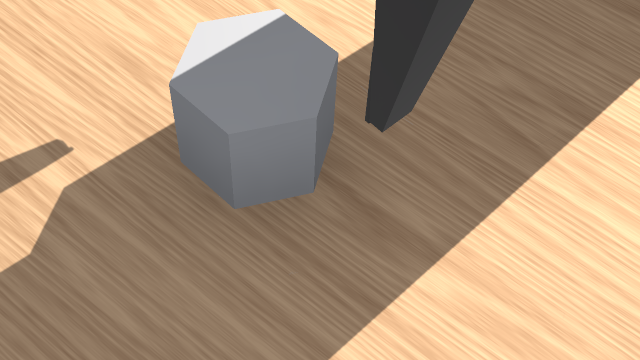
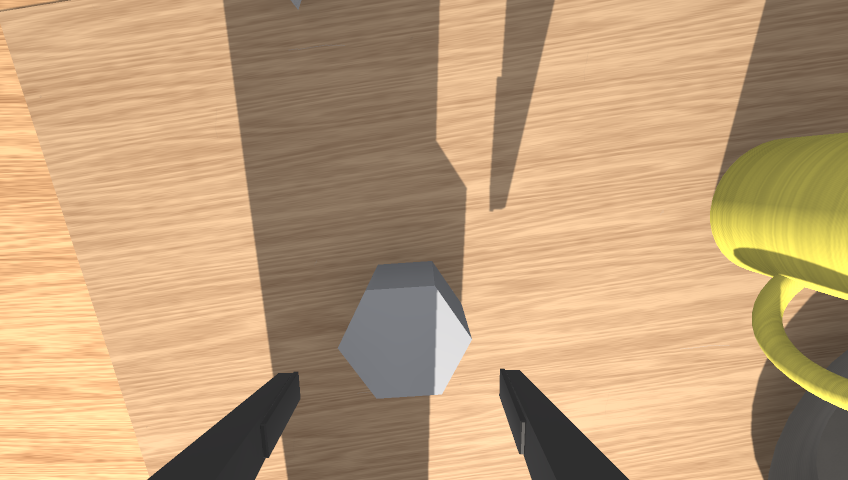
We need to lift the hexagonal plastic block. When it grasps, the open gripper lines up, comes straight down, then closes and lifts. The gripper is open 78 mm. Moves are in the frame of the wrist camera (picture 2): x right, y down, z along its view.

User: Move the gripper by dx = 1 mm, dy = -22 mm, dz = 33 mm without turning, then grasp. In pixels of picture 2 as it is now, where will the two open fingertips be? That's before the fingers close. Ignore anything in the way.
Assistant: (325, 311) and (488, 309)

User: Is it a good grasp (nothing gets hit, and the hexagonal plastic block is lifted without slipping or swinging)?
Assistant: Yes.
